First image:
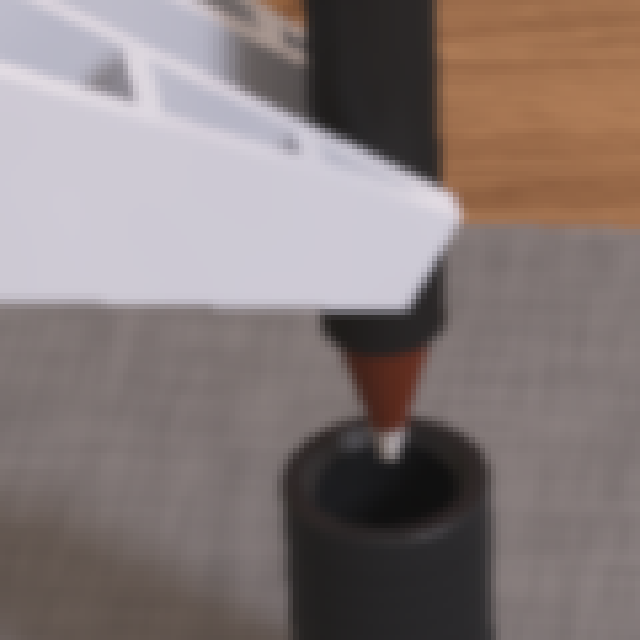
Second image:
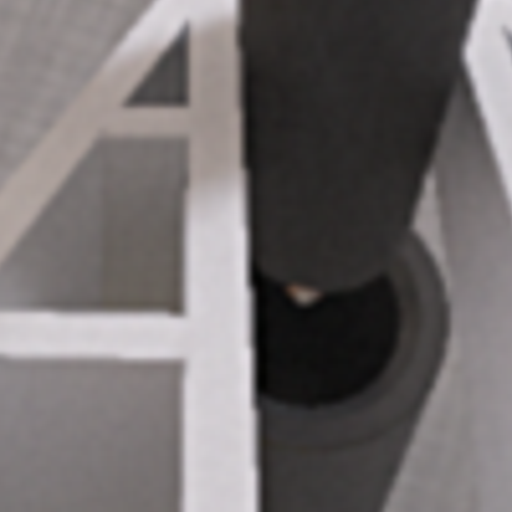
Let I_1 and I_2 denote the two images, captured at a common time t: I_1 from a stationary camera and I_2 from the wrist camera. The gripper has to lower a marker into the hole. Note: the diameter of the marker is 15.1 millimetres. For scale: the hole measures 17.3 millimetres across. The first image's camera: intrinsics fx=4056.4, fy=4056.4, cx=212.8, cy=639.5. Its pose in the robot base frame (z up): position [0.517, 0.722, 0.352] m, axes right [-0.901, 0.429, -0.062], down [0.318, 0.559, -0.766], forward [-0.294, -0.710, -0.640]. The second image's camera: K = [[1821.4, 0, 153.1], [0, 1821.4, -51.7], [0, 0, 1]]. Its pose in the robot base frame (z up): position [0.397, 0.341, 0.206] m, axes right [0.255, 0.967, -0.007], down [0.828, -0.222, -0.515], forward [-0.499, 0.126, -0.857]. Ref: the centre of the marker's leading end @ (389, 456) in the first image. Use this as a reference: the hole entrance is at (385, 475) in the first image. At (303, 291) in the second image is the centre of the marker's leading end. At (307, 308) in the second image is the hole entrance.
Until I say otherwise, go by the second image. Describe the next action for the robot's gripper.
It's lined up and straight, so guide it straight in.
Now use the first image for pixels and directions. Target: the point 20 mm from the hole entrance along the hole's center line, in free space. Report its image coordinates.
(379, 342)
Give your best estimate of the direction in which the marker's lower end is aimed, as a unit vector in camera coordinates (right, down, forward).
[0.06, 0.77, 0.64]
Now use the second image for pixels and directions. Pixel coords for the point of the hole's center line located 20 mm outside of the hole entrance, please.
(323, 222)
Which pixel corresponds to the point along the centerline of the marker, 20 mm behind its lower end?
(319, 202)
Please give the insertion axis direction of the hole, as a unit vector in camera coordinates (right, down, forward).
[0.01, 0.51, 0.86]
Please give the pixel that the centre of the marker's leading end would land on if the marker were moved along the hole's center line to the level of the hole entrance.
(301, 301)
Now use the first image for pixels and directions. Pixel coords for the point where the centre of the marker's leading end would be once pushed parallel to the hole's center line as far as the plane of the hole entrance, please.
(390, 472)
